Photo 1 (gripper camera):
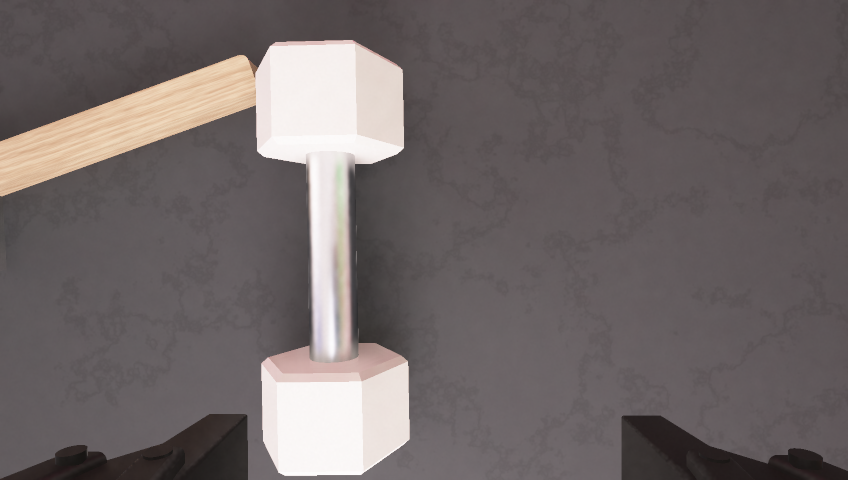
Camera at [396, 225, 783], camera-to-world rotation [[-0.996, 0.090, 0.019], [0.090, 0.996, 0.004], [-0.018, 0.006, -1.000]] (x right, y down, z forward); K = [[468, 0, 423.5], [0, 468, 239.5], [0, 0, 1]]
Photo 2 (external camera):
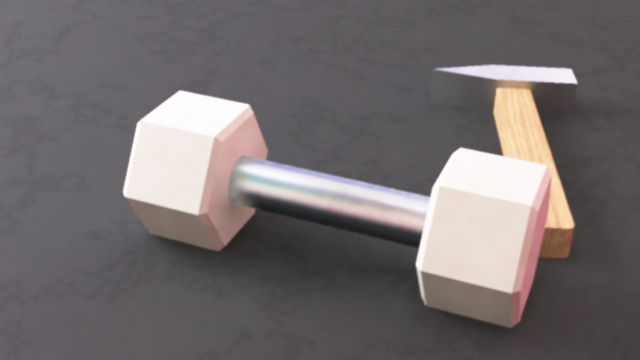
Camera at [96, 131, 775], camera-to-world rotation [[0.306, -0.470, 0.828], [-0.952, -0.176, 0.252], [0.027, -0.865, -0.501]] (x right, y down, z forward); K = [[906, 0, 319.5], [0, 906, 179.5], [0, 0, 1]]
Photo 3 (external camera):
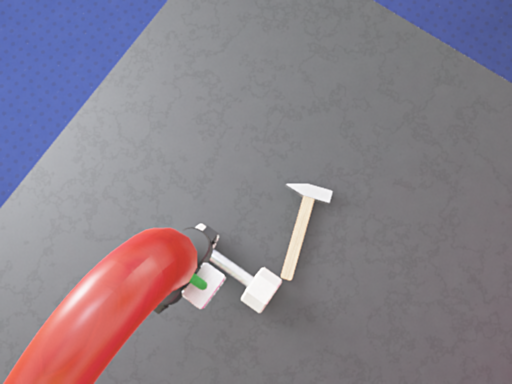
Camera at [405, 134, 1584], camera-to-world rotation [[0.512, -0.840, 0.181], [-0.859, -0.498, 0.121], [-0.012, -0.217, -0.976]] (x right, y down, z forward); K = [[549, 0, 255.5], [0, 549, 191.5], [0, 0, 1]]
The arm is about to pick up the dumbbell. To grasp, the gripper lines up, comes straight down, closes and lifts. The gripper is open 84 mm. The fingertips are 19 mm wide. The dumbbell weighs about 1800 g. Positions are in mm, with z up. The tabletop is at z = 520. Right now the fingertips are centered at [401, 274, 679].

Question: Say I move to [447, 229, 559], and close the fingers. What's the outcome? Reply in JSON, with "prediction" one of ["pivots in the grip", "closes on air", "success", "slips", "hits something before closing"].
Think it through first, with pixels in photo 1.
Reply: Open fingertips: [242, 254] and [416, 254]
Their height above the table: 39 mm
Way in: clear.
The fingers overlap it by 5 mm from their tips.
They meet a corner or a slope.
That's too steep for friction to hold.
Answer: {"prediction": "slips"}

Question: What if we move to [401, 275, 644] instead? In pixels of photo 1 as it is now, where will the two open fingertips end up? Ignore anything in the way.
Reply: [293, 404] and [574, 405]

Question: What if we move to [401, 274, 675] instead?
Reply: [253, 448] and [615, 450]

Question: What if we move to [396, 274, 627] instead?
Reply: [323, 382] and [574, 383]

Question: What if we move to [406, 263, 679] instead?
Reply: [220, 406] and [593, 407]

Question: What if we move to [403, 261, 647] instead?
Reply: [279, 359] and [565, 360]

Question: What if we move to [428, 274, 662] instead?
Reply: [169, 434] and [490, 436]
